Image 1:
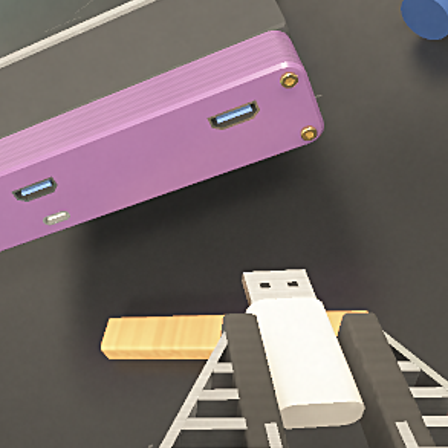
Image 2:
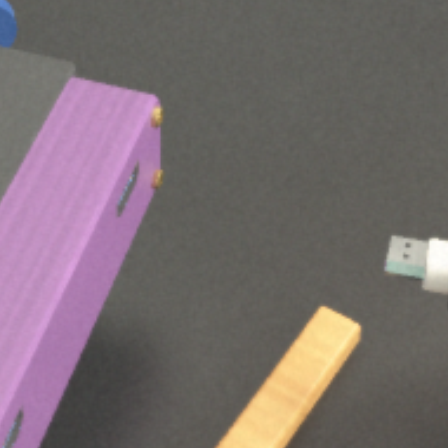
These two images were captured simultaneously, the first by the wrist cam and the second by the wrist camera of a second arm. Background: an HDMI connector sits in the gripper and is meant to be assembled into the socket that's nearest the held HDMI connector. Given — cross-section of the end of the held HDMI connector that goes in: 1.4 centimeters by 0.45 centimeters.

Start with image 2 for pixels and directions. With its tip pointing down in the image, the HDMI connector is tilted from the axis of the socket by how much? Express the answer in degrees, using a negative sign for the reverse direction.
3

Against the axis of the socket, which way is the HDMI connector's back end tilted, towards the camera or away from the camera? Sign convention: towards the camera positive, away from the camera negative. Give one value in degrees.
-2

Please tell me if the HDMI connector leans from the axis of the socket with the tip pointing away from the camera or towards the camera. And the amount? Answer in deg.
towards, 2°

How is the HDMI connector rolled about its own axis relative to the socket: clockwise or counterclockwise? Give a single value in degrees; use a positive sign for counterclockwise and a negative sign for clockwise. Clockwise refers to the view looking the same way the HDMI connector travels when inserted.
-26

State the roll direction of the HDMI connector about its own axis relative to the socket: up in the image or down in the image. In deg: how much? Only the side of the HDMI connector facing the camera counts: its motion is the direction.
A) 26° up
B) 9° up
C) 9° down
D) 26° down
A
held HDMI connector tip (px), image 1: (272, 276)
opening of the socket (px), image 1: (234, 116)
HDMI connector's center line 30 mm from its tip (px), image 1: (315, 402)
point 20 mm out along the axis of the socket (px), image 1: (245, 157)
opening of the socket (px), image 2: (128, 190)
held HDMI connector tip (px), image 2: (386, 256)
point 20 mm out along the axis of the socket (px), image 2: (210, 210)
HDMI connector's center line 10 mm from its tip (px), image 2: (430, 264)
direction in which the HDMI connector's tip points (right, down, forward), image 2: [-0.98, -0.17, 0.08]
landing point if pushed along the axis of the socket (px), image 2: (126, 195)
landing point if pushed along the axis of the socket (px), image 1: (232, 119)
